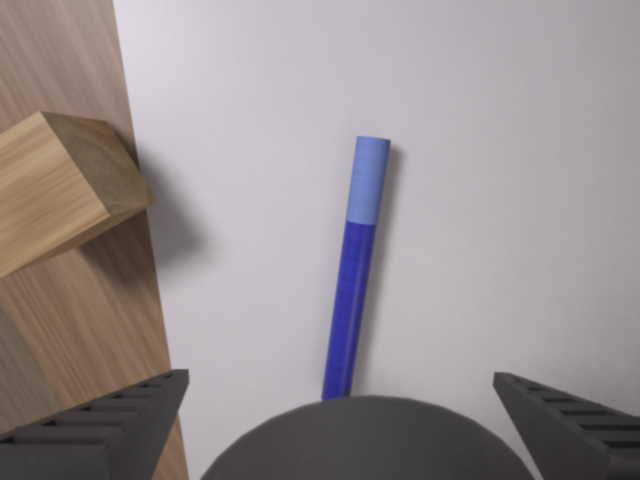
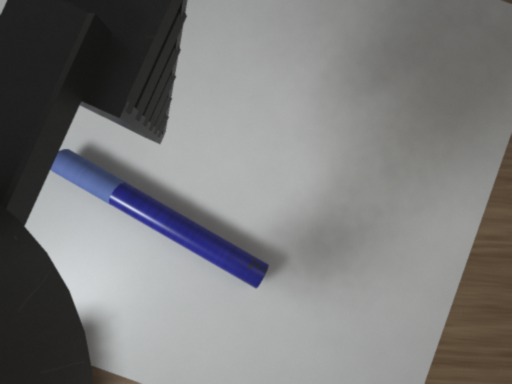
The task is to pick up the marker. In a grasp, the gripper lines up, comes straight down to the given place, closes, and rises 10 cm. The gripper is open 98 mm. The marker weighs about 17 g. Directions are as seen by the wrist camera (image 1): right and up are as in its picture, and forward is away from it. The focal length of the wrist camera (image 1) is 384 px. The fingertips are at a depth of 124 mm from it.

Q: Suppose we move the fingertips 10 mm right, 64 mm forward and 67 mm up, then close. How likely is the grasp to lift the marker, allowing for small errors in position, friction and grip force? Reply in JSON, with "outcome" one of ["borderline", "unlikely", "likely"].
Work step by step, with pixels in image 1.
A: Open fingertips: (253, 192) and (454, 195)
Their height above the table: 8 mm
Way in: clear.
The fingers overlap it by 8 mm from their tips.
Width at the pads: 16 mm
Once gripped, the pads press on it head-on.
Weight: about 17 g
Center of mass: (353, 277), 43 mm horizontally from the middle of where it's gripped
The pads can hold that.
Answer: {"outcome": "likely"}

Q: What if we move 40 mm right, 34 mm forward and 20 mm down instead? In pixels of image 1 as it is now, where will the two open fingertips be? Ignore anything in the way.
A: (316, 395) and (553, 398)

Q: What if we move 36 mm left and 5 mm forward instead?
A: (87, 370) and (381, 373)
